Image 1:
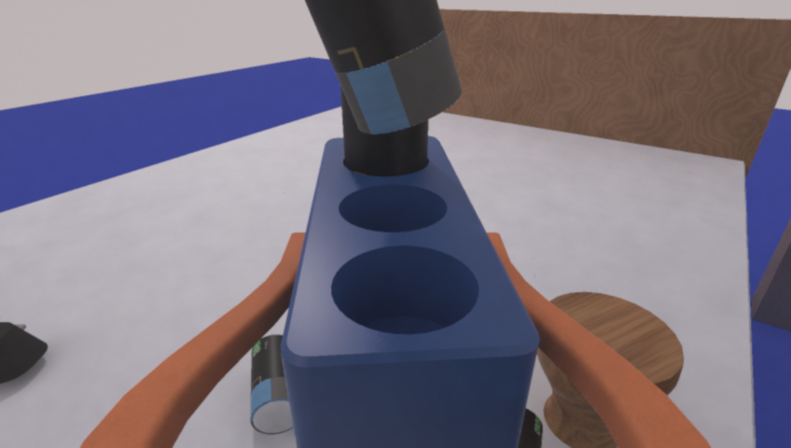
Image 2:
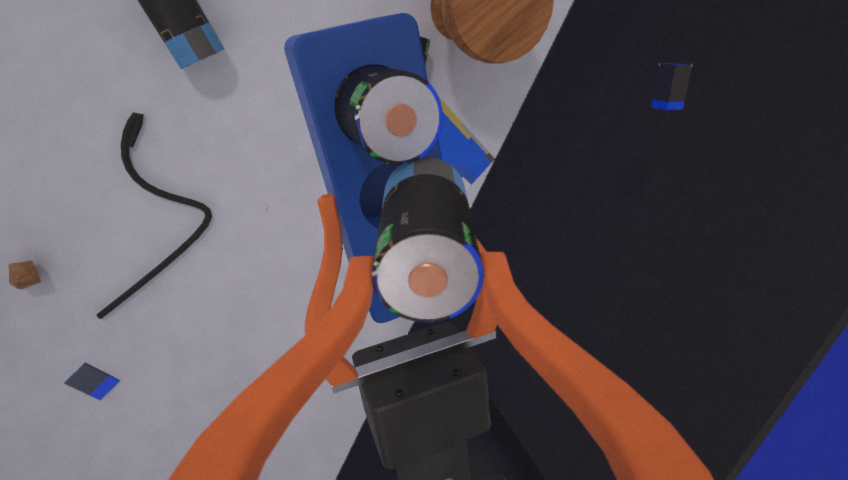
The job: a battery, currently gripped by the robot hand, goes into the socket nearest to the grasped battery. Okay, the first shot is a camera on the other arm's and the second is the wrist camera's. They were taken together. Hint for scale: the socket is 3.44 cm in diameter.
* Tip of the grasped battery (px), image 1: (409, 108)
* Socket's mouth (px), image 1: (392, 205)
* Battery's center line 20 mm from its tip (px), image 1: (386, 42)
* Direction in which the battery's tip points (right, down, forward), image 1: [0.34, 0.79, 0.50]
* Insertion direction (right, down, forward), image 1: [0.00, 0.88, 0.47]
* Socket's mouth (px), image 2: (395, 197)
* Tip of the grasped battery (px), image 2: (425, 195)
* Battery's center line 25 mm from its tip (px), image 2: (426, 223)
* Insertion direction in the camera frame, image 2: [-0.34, -0.36, 0.87]
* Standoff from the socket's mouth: 0.0287 m
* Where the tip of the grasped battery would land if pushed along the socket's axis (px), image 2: (403, 177)
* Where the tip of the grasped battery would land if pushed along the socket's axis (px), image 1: (408, 194)
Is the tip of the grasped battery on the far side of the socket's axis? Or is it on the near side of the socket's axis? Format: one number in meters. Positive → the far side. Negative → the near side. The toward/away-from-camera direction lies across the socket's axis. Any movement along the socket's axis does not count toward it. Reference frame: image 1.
+0.0084
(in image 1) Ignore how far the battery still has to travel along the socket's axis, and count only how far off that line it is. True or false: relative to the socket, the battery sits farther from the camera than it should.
True
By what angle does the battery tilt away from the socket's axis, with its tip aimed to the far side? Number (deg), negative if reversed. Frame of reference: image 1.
+4.2
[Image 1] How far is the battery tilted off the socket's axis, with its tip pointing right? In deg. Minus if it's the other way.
+19.8
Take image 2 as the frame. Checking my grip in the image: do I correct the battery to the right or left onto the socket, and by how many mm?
Left, 3.9 mm
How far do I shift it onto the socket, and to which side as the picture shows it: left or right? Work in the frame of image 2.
3.9 mm to the left
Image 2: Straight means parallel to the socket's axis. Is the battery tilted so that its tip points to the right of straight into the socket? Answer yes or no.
yes
